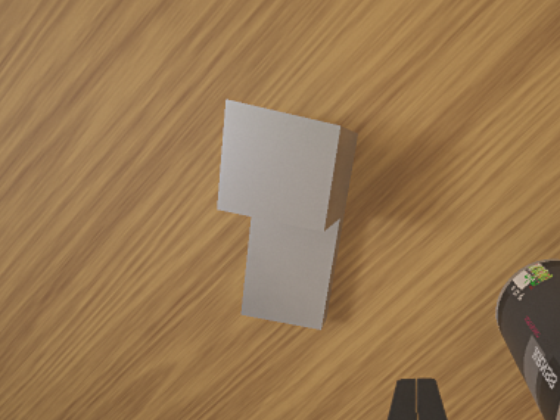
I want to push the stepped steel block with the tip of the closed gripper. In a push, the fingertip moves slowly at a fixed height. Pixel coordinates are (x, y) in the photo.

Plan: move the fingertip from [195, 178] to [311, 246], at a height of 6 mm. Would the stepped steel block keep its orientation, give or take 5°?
No.
